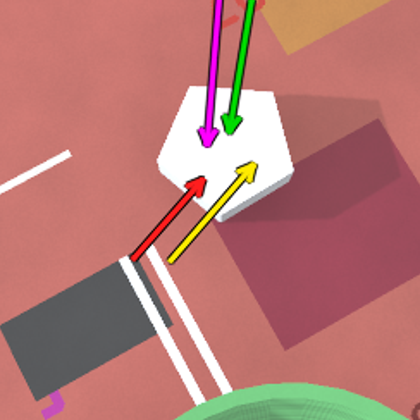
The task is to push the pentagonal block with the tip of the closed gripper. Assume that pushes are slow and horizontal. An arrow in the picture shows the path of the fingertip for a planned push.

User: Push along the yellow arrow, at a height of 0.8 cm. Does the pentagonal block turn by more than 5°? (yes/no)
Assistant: yes
